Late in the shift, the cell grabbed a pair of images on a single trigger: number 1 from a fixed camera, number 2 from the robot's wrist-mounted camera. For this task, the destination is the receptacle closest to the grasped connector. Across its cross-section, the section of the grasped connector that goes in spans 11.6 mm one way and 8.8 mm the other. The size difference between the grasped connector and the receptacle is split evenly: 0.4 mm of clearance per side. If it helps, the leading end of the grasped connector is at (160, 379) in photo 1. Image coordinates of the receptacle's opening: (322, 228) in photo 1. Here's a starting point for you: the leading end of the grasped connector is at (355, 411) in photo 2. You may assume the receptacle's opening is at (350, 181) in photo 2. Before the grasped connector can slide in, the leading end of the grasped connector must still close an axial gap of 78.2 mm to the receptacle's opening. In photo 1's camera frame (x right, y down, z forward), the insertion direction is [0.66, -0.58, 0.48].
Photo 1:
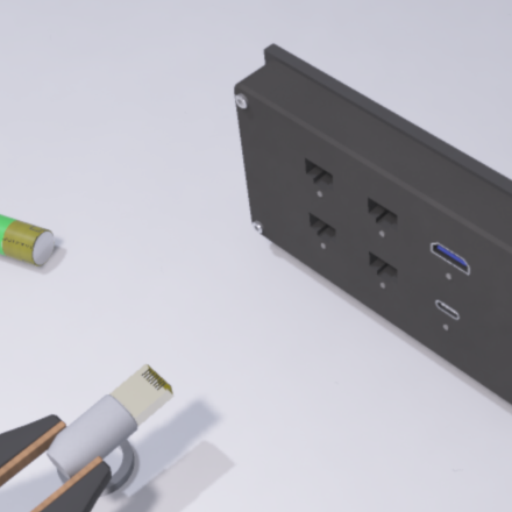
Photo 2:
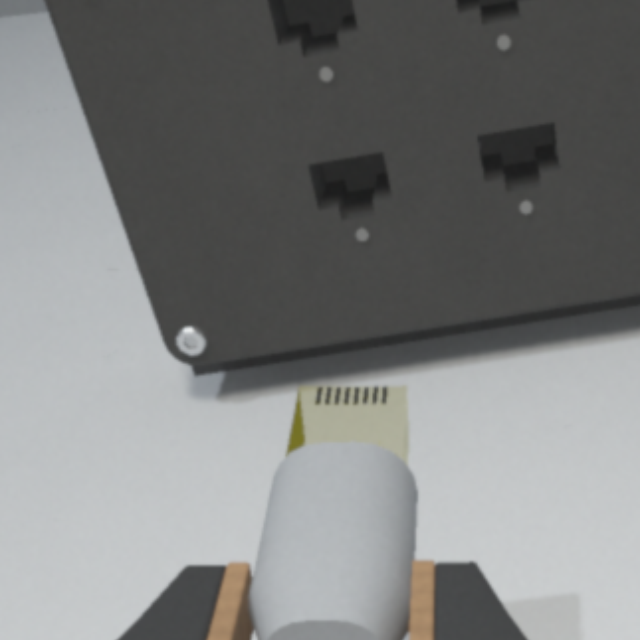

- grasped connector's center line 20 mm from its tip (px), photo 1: (110, 421)
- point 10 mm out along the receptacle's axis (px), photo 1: (302, 244)
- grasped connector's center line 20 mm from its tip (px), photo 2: (342, 519)
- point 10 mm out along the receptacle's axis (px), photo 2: (346, 201)
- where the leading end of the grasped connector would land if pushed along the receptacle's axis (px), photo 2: (385, 190)
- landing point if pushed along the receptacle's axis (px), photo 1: (334, 240)

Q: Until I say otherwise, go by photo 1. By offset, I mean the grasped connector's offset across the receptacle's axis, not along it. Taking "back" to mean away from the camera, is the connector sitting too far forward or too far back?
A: too far forward

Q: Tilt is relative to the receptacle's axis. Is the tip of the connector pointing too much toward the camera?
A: Yes

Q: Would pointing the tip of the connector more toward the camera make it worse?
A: Yes

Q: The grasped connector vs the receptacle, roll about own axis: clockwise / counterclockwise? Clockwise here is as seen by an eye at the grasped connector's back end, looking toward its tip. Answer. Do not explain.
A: clockwise

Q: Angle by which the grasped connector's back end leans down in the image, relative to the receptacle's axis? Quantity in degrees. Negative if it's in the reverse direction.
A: 1

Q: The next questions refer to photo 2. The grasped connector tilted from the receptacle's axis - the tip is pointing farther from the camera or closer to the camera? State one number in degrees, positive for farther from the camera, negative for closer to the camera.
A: -4

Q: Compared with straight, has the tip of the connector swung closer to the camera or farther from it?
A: closer
